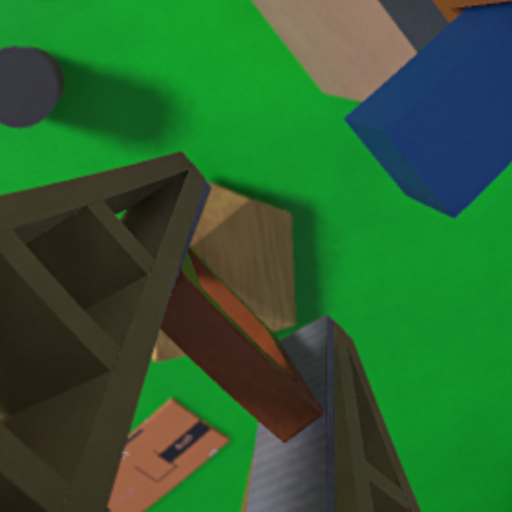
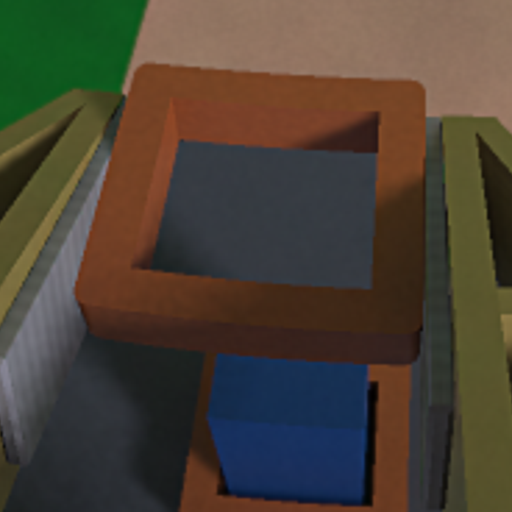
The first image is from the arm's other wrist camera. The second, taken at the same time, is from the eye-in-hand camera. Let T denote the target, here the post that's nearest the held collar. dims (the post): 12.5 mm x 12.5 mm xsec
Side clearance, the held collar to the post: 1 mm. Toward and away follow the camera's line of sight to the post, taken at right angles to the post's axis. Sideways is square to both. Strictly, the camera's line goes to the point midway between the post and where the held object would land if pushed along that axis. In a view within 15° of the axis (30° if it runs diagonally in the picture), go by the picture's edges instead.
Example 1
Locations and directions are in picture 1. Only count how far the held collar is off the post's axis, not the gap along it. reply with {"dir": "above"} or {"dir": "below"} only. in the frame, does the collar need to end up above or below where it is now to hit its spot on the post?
{"dir": "above"}
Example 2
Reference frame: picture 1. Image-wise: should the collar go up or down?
Up
